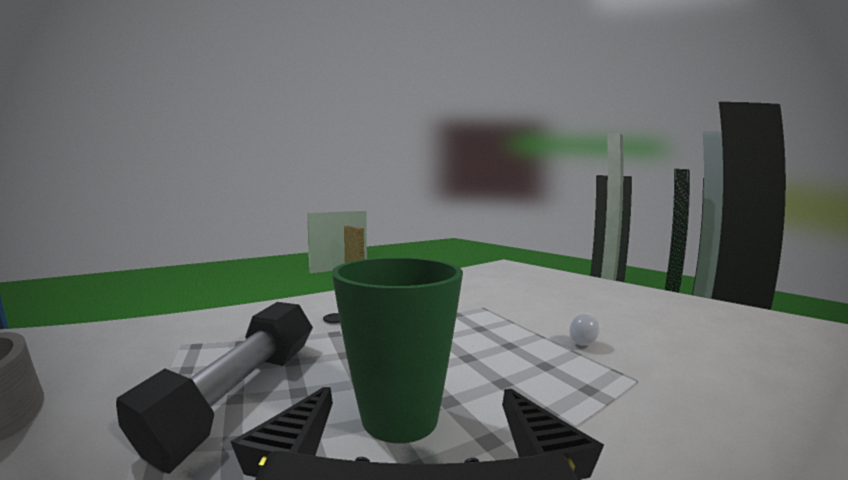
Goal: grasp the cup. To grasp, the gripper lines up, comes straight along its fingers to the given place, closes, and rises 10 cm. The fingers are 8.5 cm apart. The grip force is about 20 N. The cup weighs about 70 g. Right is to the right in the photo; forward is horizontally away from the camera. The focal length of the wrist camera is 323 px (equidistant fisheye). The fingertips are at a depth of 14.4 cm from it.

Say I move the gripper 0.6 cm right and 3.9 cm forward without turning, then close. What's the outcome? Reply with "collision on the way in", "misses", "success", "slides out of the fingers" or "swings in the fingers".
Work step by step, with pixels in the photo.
Open fingertips: [358, 359] and [499, 359]
Their height above the table: 5.1 cm
Way in: a finger hits the cup at [353, 363].
Answer: collision on the way in

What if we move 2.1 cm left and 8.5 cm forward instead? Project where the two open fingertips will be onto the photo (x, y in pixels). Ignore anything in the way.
[334, 328] and [449, 331]

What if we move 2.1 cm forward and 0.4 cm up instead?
[340, 367] and [495, 369]

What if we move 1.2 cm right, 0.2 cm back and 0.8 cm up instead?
[353, 386] and [528, 384]

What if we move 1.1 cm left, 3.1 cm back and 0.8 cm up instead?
[288, 417] and [495, 425]
